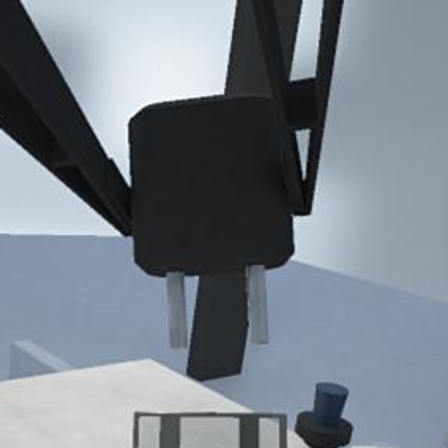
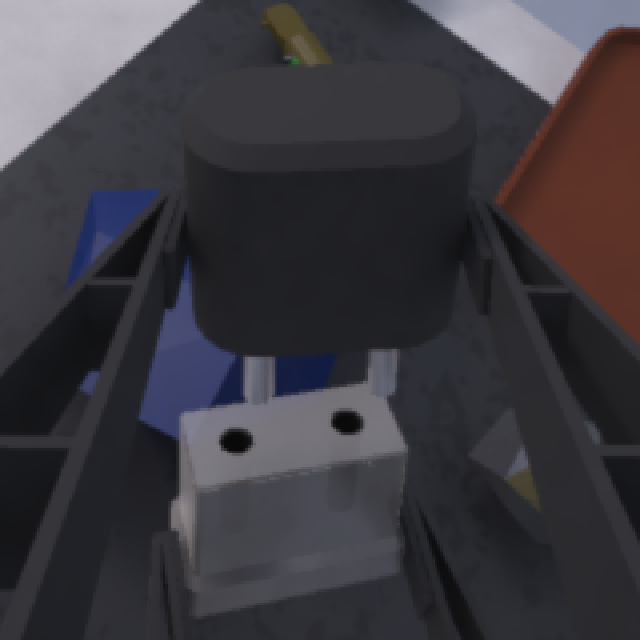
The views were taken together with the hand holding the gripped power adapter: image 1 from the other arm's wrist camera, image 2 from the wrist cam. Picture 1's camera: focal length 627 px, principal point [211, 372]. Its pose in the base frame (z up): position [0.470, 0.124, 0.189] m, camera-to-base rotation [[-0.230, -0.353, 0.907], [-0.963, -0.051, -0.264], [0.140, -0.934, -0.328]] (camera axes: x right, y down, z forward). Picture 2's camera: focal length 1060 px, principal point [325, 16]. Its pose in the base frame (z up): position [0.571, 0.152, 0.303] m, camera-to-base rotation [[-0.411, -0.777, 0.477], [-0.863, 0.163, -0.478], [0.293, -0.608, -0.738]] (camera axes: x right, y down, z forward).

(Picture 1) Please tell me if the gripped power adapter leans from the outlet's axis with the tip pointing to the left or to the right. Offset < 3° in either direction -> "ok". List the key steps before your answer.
Tip at [219, 347]
50 mm back along its center line: [207, 136]
If it were straight, that would be at [221, 146]
The difference has a component of 13.2 px to the left
At about 4.16 px/mm, that's 13.2 / 4.16 = 3.2 mm
Its rear end leans asin(3.2 / 50) = 4° that way, so its tip points to the right
Final answer: right
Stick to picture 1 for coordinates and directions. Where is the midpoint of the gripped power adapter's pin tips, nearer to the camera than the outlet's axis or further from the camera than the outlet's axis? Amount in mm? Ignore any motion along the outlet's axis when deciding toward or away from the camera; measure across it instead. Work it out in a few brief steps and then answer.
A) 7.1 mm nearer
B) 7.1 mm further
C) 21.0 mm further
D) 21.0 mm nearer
Picture 1: tip at [219, 347], outlet at [209, 414]
Picture 2: tip at [320, 391], outlet at [292, 431]
Let g be the gap along the axis, d the offset away from picture 1's camera, and s the offset to the right in picture 1
s ≈ 2.0 mm
In picture 1 it looks 15.7 mm out along the axis: 1.0 g - 0.08 d = 15.7
In picture 2 it looks 5.9 mm out along the axis: 0.69 g + 0.69 d + 0.19 s = 5.9
Solving: g = 15.1 mm, d = -7.1 mm
Final answer: A
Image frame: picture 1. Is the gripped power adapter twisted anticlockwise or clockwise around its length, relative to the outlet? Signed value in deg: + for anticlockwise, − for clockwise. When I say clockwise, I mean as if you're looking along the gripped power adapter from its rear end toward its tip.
-10
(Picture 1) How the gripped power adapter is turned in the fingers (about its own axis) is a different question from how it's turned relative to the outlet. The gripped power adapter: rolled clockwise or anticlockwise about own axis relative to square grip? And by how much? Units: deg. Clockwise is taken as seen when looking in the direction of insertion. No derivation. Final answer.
5° anticlockwise
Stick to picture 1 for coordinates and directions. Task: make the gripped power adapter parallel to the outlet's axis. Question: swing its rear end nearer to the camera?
no
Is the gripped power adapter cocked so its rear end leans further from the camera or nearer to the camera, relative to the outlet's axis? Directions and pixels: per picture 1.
nearer
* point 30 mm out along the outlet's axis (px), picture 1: [211, 294]
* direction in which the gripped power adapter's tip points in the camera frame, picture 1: [0.05, 1.00, -0.03]
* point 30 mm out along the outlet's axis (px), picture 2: [302, 286]
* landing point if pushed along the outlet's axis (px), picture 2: [314, 463]
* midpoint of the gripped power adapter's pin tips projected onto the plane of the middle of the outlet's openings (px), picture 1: [218, 412]
